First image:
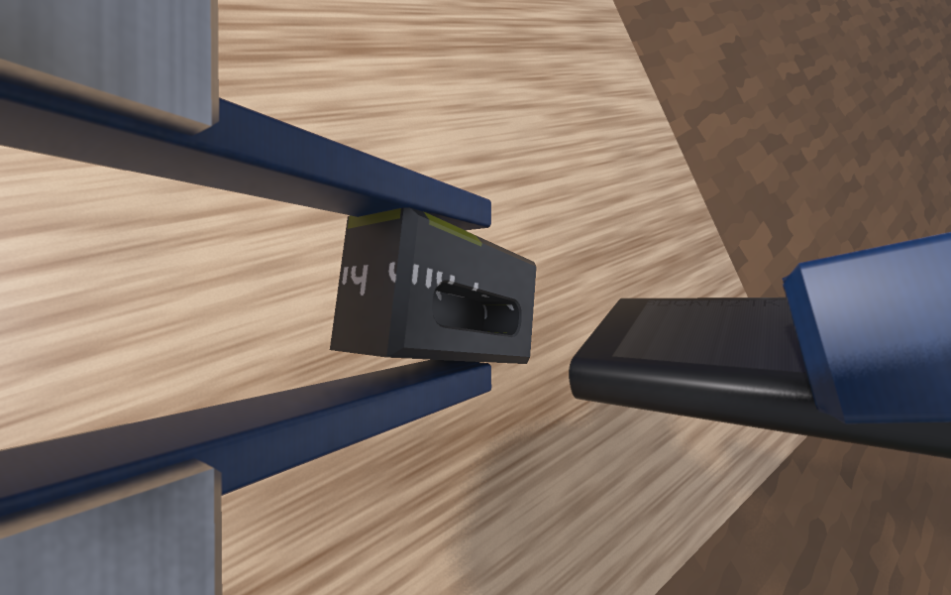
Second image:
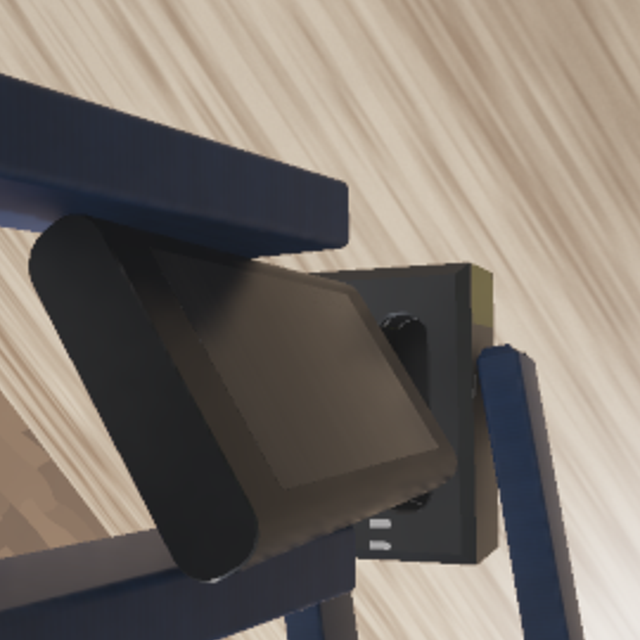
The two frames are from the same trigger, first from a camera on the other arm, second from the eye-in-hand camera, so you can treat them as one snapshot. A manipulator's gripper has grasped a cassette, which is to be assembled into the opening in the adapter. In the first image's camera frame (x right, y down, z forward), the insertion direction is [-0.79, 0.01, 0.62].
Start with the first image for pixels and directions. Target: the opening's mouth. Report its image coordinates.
(483, 311)
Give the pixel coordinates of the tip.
(601, 342)
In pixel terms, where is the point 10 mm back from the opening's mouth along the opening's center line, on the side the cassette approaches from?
(532, 312)
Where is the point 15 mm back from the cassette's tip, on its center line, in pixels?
(714, 349)
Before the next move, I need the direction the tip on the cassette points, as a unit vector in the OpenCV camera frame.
[-0.79, 0.01, 0.62]
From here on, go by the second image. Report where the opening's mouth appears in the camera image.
(402, 413)
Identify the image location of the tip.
(382, 385)
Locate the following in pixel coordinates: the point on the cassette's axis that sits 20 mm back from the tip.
(312, 386)
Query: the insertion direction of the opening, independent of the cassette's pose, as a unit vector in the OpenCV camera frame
[0.38, 0.02, 0.92]
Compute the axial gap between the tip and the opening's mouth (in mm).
20.4
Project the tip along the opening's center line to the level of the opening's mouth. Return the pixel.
(431, 383)
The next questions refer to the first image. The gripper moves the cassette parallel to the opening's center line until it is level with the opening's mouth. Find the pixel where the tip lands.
(493, 335)
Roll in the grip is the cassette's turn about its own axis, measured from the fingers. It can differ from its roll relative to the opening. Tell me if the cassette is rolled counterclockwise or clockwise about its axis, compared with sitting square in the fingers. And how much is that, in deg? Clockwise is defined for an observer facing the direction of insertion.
31° counterclockwise
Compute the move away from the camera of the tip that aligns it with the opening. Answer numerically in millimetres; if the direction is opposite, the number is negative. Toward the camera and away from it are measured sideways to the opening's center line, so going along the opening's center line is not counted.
-3.4
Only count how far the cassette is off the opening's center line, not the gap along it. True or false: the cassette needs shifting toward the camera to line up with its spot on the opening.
True
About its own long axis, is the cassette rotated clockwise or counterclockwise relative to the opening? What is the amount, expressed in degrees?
31° counterclockwise
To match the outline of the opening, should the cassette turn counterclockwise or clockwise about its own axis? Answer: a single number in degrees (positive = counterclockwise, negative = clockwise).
-31
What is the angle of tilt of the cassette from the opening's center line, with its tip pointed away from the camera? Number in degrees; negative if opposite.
0
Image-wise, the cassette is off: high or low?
Low
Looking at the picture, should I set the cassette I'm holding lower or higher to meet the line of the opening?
higher
